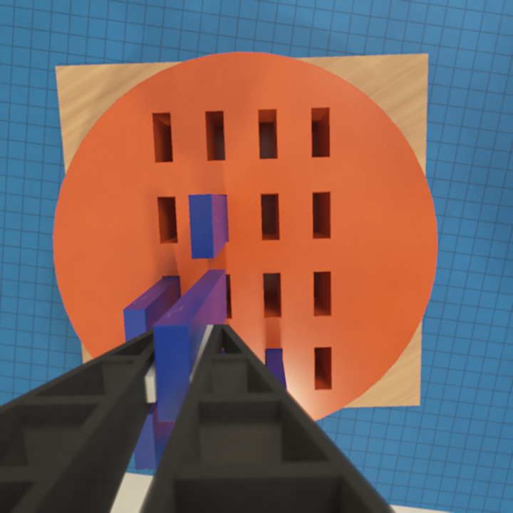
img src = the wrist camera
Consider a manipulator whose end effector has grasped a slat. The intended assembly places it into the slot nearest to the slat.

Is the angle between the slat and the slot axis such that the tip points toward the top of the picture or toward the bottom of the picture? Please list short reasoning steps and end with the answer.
Tip at [217, 292]
50 mm back along its center line: [199, 325]
If it were straight, that would be at [199, 333]
The difference has a component of 8.4 px toward the top of the picture
At about 3.37 px/mm, that's 8.4 / 3.37 = 2.5 mm
Its back end leans asin(2.5 / 50) = 3° that way, so its tip points toward the bottom of the picture
=> Down

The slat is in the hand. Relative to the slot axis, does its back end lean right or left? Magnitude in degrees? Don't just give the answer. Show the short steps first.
Tip at [217, 292]
50 mm back along its center line: [199, 325]
If it were straight, that would be at [199, 333]
The difference has a component of 0.6 px right
At about 3.49 px/mm, that's 0.6 / 3.49 = 0.2 mm
Its back end leans asin(0.2 / 50) = 0° that way
=> 0°

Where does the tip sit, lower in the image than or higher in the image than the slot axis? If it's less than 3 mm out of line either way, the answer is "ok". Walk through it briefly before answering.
Tip at [217, 292], slot at [222, 297]
Gap along the axis ≈ 10.8 mm
Pushed straight in, it lands at [220, 286]
Its miss has a component of 10.2 px toward the top of the picture
Scale that way ≈ 2.22 px/mm
Offset = 10.2 / 2.22 = 4.6 mm
=> Higher
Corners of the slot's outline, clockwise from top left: [212, 275], [229, 274], [231, 318], [214, 319]
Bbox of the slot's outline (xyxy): [212, 274, 231, 319]
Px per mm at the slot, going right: 2.3
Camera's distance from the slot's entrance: 17.5 cm
